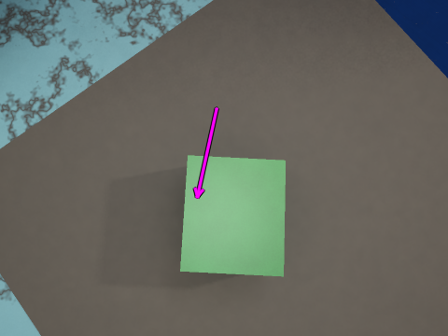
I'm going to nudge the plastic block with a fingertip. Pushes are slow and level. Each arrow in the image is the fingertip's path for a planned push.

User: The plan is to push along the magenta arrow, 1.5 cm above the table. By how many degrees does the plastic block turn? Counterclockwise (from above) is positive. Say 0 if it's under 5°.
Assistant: 32
